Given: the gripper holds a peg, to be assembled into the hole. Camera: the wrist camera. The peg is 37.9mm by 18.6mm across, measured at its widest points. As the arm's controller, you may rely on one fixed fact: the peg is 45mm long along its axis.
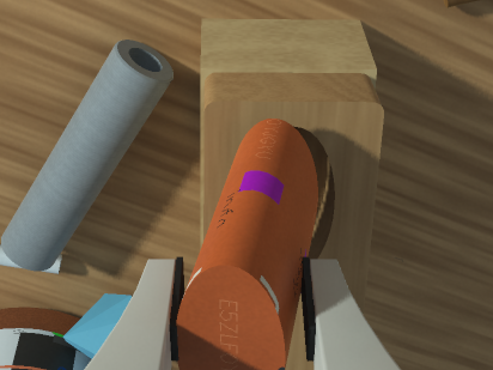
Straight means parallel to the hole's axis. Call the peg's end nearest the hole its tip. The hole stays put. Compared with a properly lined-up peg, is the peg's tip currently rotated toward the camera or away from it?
The tip is rotated 3° toward the camera.
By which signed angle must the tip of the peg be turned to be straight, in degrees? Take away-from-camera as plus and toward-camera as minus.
+3°
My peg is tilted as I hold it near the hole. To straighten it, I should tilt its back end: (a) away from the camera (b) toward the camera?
b
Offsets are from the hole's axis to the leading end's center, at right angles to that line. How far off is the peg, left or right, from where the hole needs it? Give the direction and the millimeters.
3.0 mm left
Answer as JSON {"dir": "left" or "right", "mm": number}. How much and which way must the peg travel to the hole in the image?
{"dir": "right", "mm": 3.0}
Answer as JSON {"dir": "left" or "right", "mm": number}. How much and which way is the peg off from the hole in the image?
{"dir": "left", "mm": 3.0}
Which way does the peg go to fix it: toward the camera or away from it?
Away from the camera, 7.1 mm.
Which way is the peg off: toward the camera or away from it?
Toward the camera, 7.1 mm.
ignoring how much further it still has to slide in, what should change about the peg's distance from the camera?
make it farther
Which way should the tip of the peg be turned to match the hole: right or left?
Left
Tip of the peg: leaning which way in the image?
Right
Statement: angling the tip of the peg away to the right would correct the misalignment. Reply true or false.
false
